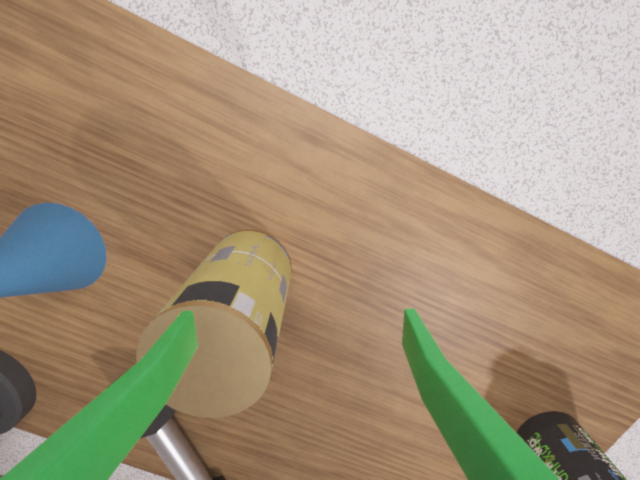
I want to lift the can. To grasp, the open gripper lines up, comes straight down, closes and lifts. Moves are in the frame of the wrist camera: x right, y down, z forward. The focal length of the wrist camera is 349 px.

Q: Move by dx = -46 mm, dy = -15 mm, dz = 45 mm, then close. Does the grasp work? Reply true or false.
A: false
